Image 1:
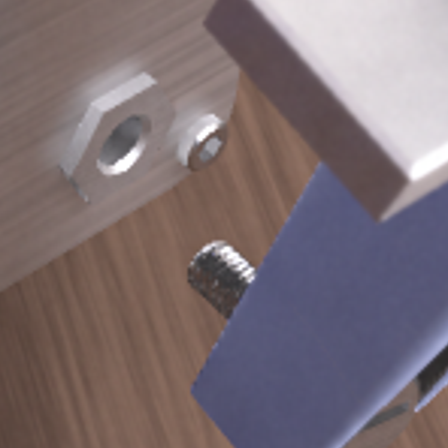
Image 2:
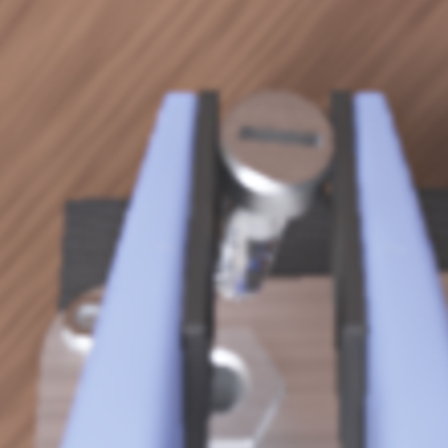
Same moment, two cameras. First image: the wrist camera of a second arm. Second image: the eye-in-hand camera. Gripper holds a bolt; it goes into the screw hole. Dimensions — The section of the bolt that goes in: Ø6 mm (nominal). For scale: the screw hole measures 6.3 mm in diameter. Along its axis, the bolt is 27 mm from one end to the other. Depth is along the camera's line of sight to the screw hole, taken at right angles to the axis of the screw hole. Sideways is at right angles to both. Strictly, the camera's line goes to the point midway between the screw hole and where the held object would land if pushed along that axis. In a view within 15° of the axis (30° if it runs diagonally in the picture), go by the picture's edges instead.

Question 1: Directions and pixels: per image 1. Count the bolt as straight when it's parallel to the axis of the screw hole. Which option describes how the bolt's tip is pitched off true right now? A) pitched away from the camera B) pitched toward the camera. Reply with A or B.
A

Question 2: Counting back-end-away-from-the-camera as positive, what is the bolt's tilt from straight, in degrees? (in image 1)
-10 degrees

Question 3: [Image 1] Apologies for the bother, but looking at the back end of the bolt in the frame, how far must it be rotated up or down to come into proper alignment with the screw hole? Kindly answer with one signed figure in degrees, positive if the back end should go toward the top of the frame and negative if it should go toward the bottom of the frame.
+4°

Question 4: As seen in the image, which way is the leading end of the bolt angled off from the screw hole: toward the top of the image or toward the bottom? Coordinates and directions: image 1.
top

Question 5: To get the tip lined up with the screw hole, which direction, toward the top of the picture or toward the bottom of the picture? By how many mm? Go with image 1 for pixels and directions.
5 mm up

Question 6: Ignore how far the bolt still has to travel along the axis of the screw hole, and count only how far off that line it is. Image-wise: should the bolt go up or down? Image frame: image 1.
Up
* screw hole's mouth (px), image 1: [125, 144]
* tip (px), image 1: [208, 263]
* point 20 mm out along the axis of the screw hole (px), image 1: [262, 248]
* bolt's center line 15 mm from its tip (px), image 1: [299, 348]
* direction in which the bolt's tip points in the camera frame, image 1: [-0.52, -0.53, 0.67]
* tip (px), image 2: [238, 273]
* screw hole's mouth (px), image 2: [215, 384]
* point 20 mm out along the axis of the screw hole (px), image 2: [210, 284]
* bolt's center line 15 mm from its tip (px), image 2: [260, 201]
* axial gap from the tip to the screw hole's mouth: 16 mm
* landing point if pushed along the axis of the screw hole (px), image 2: [240, 352]
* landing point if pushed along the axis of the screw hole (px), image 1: [103, 181]

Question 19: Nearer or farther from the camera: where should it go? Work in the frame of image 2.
nearer

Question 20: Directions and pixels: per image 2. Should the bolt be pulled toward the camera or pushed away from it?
pulled
